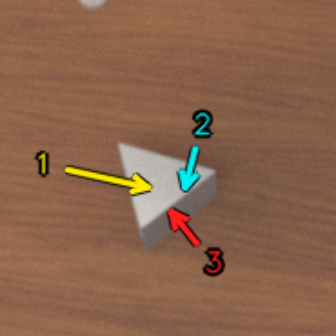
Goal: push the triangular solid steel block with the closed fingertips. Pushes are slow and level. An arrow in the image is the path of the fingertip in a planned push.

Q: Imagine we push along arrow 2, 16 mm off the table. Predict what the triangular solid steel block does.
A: It slides, and turns clockwise by about 25° (seen from above).
